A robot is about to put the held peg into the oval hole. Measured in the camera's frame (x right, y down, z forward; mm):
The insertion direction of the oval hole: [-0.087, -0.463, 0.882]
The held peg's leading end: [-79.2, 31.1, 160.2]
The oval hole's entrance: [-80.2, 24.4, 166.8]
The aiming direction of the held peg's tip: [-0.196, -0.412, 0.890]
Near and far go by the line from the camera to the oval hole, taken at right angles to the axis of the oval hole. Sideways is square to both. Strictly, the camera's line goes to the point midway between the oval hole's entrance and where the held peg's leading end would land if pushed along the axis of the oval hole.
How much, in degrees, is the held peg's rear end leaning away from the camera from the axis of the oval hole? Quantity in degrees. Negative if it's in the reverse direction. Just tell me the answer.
-6
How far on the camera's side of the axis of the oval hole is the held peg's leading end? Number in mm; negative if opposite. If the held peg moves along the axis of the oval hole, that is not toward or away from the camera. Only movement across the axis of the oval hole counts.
-2
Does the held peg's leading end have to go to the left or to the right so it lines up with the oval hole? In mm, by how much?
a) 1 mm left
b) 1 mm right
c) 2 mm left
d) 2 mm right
c
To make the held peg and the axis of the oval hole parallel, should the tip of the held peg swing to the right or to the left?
Right
